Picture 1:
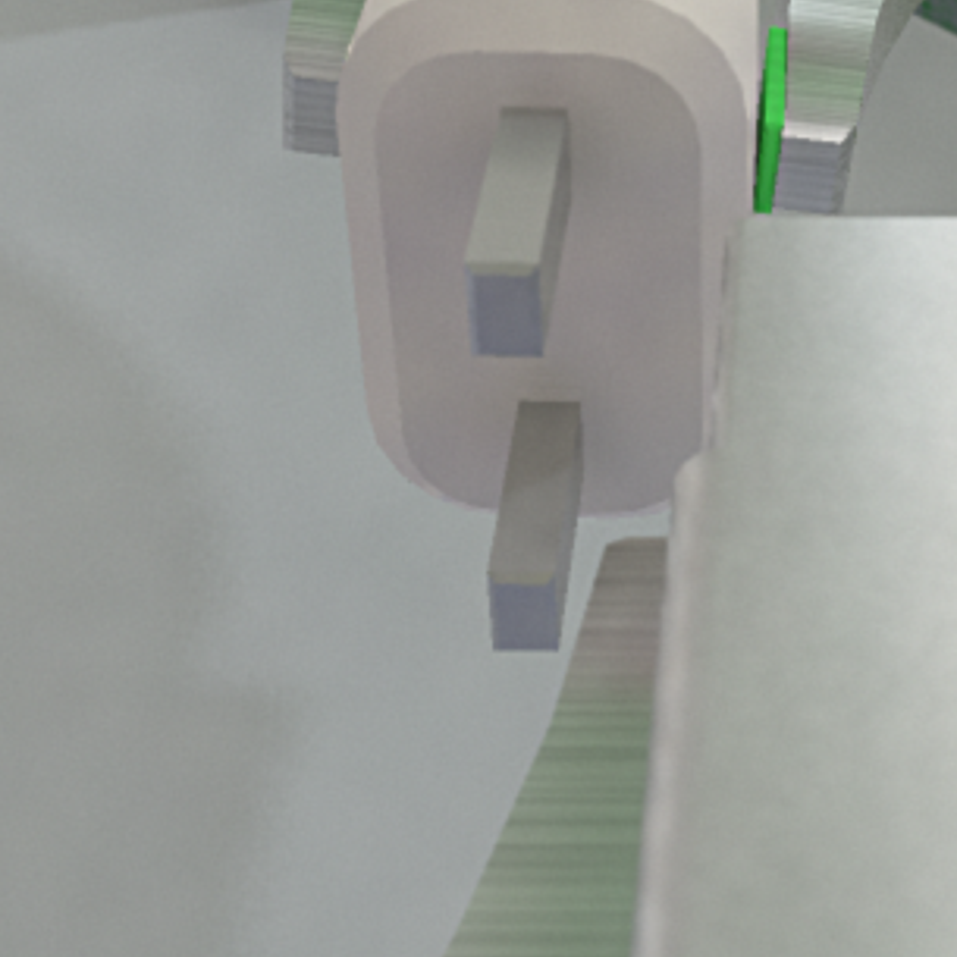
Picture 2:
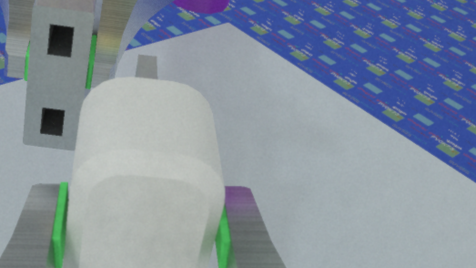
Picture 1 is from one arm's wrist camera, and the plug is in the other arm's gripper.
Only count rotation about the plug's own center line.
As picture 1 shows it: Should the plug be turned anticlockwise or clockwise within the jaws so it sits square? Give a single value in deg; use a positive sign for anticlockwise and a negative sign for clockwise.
-6
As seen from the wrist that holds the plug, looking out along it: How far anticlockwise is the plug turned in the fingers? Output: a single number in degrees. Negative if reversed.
-6
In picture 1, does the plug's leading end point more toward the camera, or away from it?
toward
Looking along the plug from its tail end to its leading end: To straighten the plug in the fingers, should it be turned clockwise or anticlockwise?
anticlockwise
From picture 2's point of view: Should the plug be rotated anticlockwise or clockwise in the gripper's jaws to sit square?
anticlockwise
